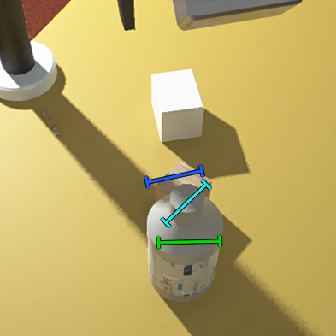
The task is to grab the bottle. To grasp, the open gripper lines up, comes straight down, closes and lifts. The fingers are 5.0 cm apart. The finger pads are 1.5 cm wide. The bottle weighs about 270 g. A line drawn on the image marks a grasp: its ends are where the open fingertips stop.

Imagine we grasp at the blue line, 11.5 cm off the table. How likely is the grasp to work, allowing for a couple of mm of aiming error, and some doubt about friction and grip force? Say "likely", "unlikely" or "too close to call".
unlikely
